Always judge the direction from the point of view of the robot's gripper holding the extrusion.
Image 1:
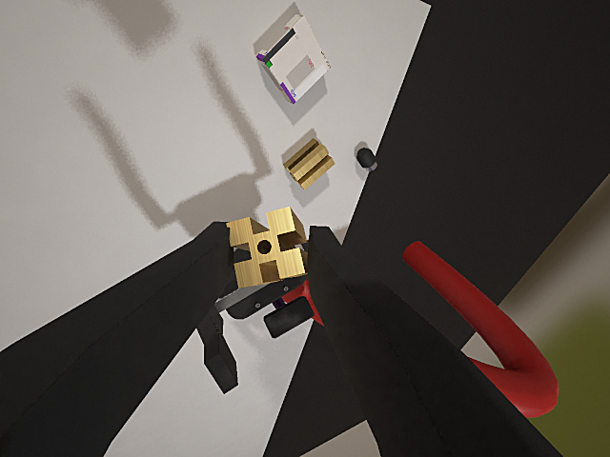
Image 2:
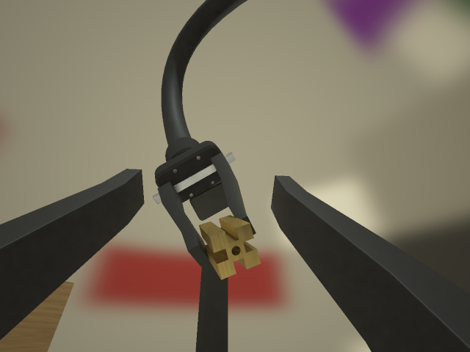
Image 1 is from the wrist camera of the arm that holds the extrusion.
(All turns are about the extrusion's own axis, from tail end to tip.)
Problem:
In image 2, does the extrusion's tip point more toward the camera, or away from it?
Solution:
toward
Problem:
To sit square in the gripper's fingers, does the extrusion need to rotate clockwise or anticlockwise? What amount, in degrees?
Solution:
clockwise, 15 degrees
